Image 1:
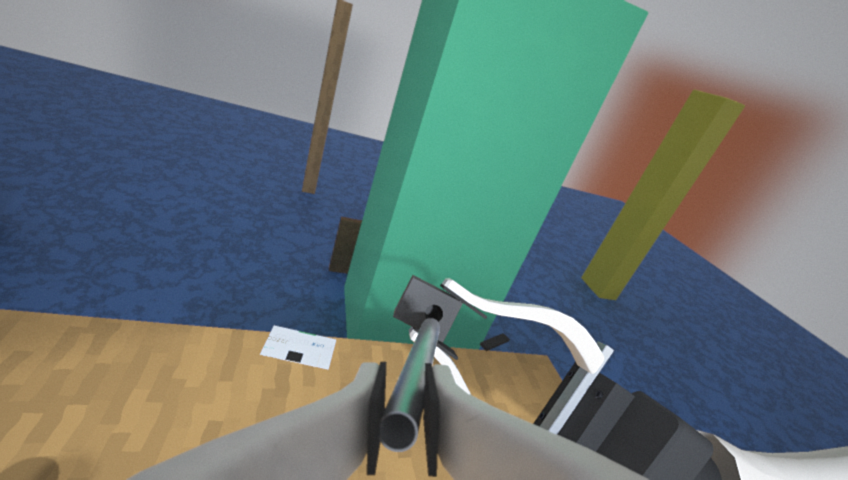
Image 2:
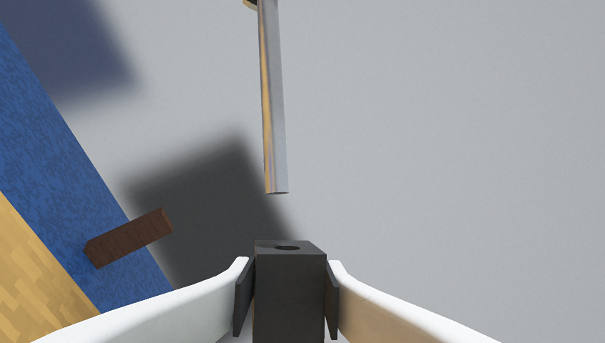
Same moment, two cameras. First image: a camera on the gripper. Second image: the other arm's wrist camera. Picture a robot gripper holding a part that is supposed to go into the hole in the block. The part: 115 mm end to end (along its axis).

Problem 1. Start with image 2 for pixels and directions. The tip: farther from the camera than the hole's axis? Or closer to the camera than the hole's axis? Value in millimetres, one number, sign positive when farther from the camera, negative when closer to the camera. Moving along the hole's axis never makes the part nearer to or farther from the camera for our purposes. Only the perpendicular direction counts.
0.4
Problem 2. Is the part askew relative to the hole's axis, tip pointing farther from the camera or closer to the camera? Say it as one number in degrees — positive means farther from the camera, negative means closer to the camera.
-5
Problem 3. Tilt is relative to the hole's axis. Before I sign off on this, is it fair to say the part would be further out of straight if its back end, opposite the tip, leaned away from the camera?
Yes
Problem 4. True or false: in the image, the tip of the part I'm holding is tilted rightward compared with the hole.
True
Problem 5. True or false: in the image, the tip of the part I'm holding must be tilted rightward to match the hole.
False
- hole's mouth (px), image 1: [434, 313]
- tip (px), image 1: [430, 327]
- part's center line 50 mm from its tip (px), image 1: [422, 354]
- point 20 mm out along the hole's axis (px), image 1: [436, 319]
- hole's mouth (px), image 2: [287, 247]
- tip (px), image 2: [277, 193]
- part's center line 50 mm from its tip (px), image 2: [271, 80]
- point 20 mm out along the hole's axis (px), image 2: [289, 198]
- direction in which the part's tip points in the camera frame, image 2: [0.06, 0.98, -0.17]
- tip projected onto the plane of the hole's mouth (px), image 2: [274, 247]
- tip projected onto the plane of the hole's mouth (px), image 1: [428, 320]
